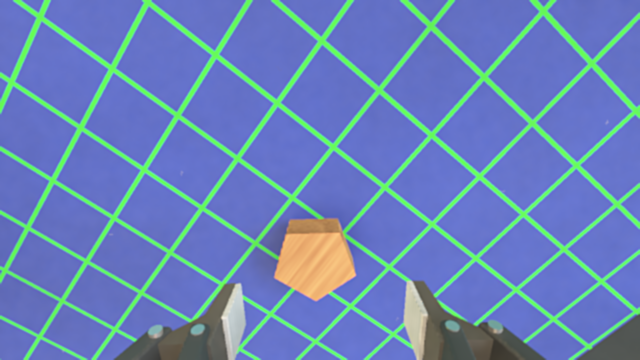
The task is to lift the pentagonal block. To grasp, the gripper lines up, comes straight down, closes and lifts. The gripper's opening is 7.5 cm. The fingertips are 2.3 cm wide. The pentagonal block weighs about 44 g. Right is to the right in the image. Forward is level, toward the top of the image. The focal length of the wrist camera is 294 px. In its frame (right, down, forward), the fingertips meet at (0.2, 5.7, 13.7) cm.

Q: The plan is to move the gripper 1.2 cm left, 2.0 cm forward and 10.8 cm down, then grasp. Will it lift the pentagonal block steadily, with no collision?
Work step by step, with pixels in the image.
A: Open fingertips: (260, 187) and (354, 185)
Their height above the table: 0.5 cm
Way in: clear.
Between the pads: nothing. They close 1.9 cm to the side of it.
Answer: No.
